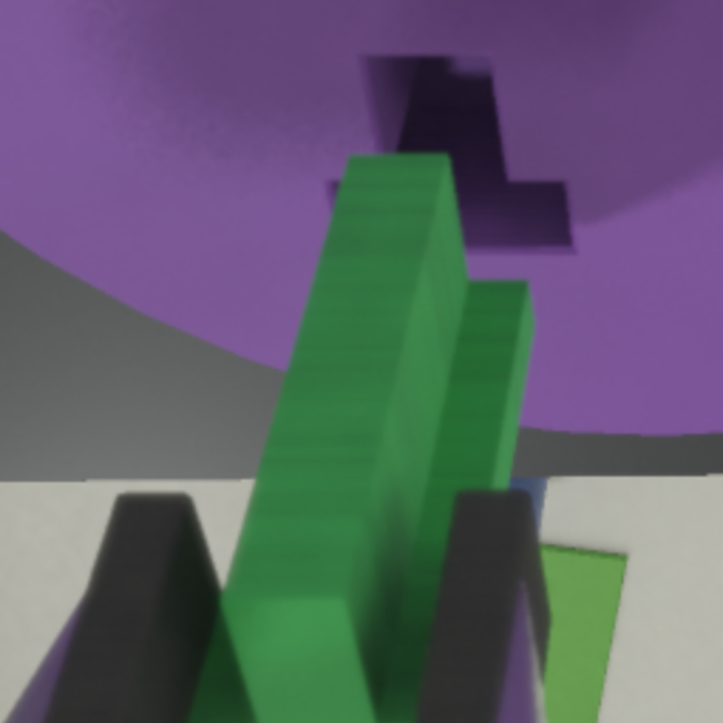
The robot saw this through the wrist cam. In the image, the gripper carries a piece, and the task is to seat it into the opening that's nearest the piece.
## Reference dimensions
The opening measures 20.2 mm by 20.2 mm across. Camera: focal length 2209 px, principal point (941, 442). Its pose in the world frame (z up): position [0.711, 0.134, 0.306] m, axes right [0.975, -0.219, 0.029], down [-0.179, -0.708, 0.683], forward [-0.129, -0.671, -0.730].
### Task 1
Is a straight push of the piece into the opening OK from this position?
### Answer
Yes. It's lined up and straight, so guide it straight in.

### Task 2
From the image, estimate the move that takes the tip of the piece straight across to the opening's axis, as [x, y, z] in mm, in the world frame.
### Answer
[0.9, 0.1, 0.0]

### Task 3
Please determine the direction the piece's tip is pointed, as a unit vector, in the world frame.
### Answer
[0.00, 0.00, -1.00]

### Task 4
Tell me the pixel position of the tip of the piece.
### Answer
(414, 242)

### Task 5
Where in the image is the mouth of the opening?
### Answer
(443, 158)

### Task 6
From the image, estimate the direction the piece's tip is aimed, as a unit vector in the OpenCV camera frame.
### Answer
[-0.03, -0.68, 0.73]

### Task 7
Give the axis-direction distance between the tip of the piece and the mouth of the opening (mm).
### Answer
11.3 mm

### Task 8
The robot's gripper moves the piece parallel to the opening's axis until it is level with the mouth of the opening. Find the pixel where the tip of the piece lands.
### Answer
(434, 161)
